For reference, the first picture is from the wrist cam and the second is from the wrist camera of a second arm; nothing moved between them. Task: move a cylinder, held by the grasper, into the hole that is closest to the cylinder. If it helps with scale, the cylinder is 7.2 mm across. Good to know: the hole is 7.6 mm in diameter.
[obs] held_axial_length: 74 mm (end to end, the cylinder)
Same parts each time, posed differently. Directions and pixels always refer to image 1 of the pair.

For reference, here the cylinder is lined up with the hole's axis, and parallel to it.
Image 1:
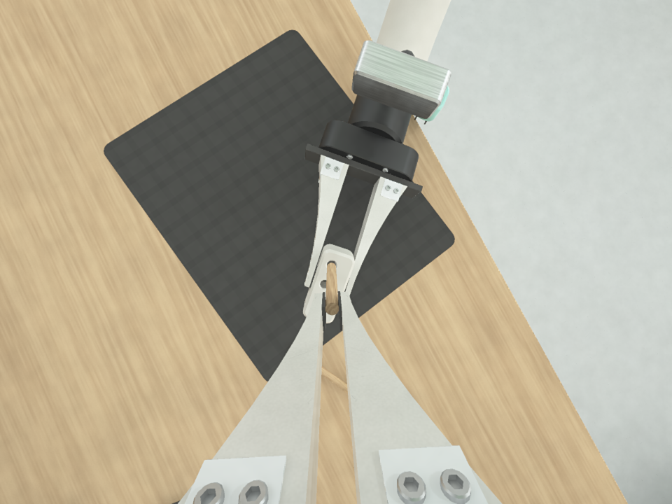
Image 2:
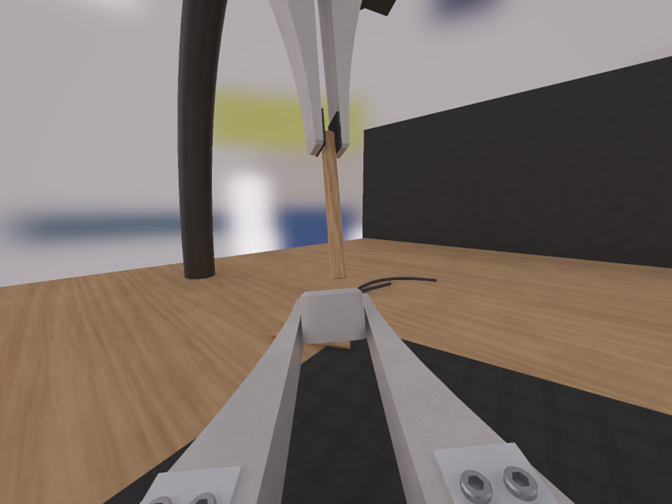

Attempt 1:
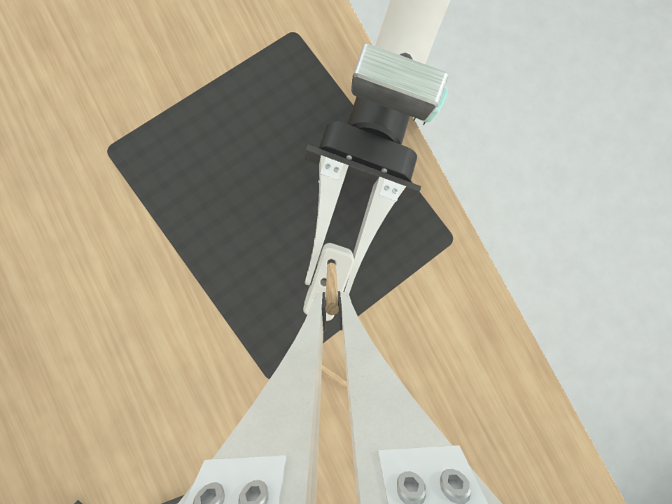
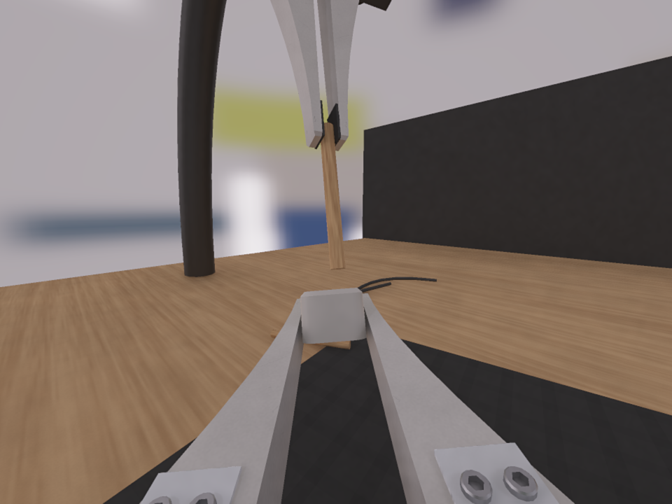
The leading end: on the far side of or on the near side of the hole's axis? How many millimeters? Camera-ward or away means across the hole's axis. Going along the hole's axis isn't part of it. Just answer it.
0.0 mm
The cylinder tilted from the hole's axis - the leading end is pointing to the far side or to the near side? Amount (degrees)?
0 degrees

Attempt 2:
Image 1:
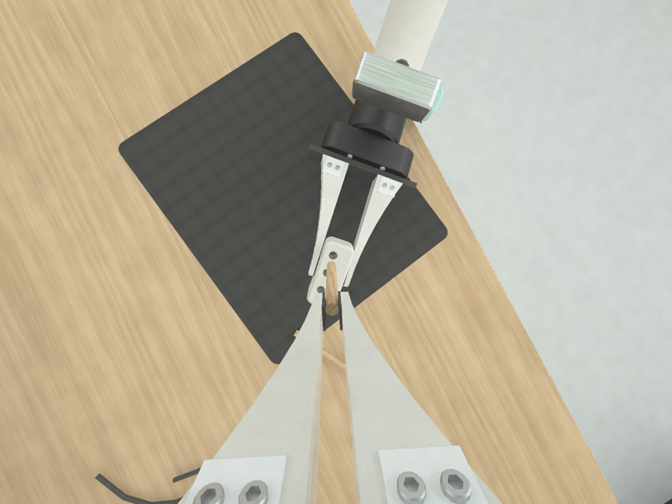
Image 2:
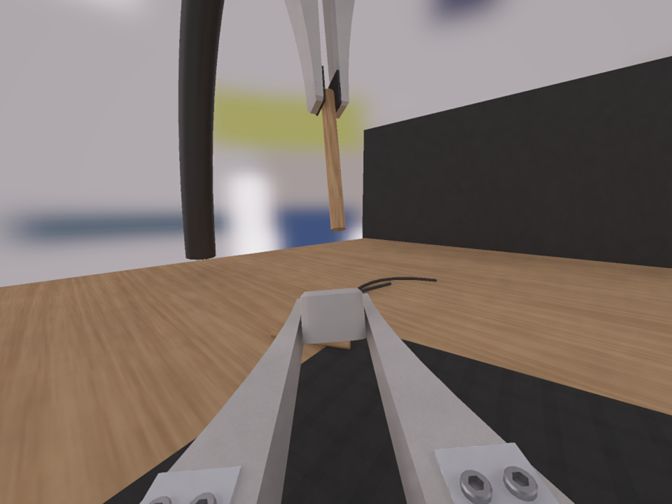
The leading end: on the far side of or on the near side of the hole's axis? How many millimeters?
near side, 0.6 mm
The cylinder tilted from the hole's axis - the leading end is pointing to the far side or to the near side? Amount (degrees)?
0 degrees
